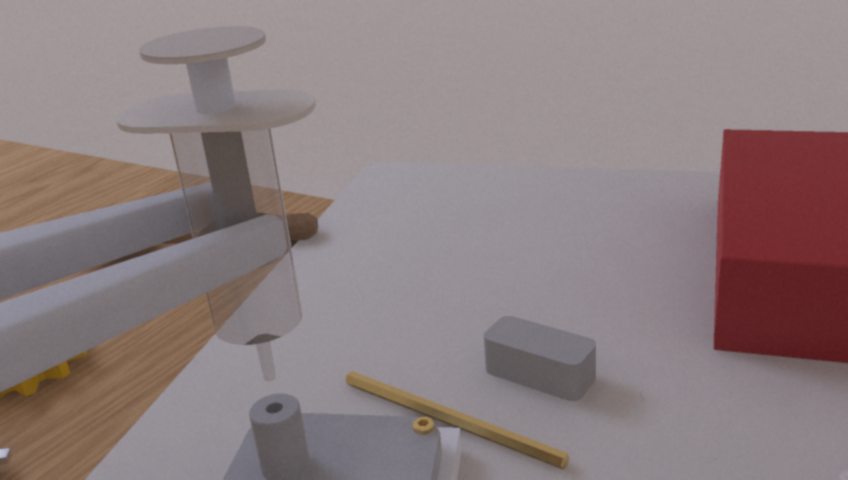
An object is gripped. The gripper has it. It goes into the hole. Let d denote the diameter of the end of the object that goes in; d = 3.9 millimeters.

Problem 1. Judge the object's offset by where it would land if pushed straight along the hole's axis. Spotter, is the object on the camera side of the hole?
Yes
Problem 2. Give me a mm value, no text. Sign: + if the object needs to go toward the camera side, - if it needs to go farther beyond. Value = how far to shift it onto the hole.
-2.4
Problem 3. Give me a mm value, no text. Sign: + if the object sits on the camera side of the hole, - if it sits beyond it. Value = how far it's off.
2.4
